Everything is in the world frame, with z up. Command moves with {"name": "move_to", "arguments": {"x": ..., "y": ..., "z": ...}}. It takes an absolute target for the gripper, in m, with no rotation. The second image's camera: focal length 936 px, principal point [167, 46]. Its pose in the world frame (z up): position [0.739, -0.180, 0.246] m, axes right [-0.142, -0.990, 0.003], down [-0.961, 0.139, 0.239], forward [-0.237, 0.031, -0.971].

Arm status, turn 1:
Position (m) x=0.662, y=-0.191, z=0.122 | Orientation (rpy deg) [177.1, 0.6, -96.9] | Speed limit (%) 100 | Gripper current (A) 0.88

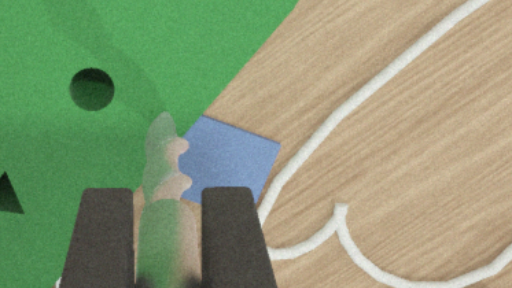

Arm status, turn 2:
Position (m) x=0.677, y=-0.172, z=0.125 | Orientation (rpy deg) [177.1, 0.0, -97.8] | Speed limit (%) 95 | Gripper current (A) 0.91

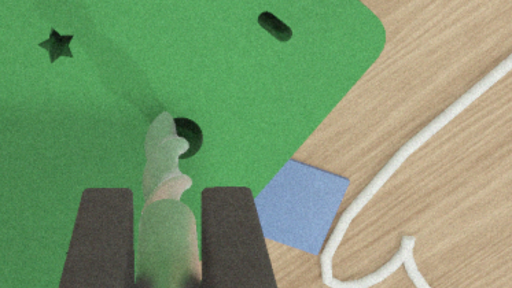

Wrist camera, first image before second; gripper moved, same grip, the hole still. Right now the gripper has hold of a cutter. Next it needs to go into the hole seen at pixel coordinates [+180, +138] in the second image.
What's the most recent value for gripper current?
0.91 A

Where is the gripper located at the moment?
x=0.677, y=-0.172, z=0.125
